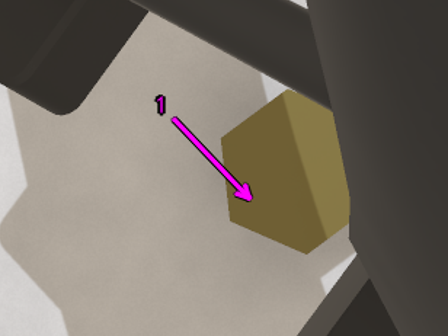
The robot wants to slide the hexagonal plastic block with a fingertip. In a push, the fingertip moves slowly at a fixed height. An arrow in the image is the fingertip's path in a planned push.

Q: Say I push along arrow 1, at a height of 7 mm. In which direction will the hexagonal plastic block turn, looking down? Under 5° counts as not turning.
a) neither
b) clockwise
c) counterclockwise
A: c
